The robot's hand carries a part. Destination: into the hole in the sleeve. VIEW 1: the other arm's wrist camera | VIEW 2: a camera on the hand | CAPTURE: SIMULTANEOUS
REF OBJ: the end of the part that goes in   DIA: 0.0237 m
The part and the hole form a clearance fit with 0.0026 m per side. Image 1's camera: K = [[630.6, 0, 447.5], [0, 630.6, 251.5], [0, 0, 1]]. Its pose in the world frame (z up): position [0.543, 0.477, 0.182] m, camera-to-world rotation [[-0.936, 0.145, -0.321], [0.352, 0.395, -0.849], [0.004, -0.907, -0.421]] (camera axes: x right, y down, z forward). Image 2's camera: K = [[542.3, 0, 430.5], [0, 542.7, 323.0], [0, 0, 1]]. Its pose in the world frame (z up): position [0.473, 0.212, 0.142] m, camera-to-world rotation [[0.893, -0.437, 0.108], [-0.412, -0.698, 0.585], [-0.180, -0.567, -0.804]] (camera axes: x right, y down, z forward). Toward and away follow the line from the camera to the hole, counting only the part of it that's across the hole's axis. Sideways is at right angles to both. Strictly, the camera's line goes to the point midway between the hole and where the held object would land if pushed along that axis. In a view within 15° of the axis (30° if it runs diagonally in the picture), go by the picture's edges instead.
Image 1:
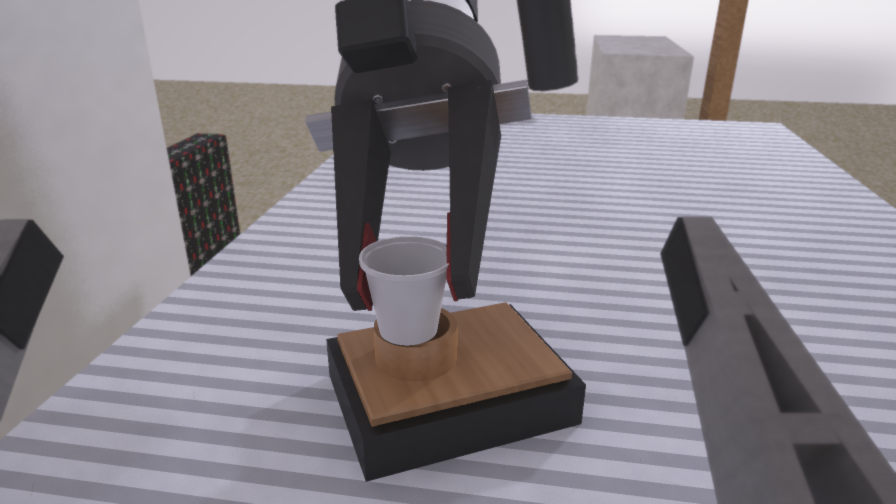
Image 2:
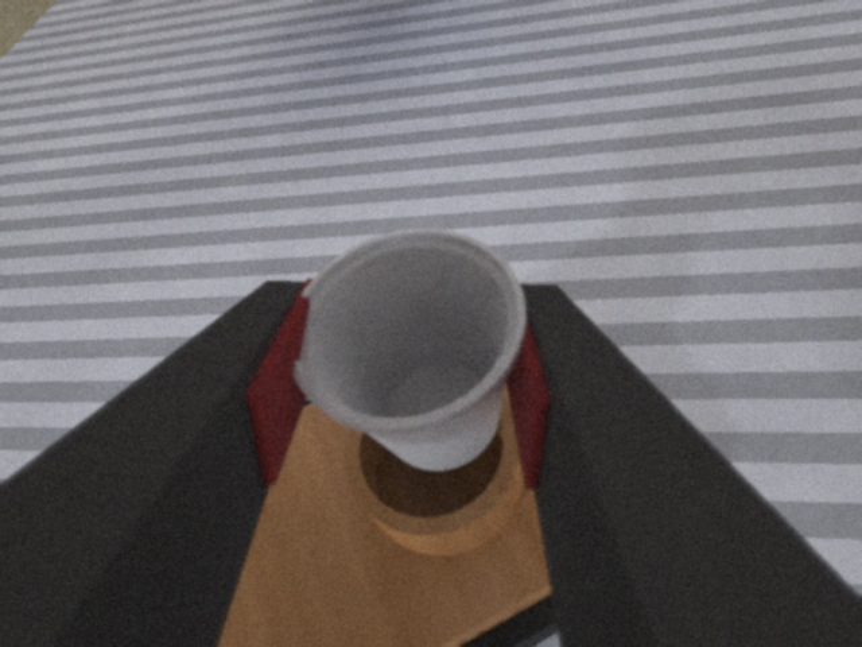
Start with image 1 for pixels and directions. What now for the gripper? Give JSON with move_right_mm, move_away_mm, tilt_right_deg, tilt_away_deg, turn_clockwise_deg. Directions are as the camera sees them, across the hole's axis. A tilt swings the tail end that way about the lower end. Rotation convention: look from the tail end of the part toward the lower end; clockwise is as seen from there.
{"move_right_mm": 3.0, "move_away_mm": 5.4, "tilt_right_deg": 0, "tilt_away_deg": 0, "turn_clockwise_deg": 0}
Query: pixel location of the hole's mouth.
(415, 324)
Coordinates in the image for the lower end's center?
(408, 329)
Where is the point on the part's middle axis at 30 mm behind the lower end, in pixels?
(406, 264)
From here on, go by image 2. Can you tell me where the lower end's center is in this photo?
(440, 413)
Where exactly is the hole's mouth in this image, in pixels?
(429, 442)
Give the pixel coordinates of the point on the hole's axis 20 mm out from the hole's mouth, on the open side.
(408, 396)
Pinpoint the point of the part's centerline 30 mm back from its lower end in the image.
(408, 330)
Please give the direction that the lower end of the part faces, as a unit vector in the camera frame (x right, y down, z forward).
[0.18, 0.57, 0.80]
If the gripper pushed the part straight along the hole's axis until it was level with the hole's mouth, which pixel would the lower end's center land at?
(440, 415)
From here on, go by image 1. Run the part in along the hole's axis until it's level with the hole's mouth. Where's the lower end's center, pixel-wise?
(408, 331)
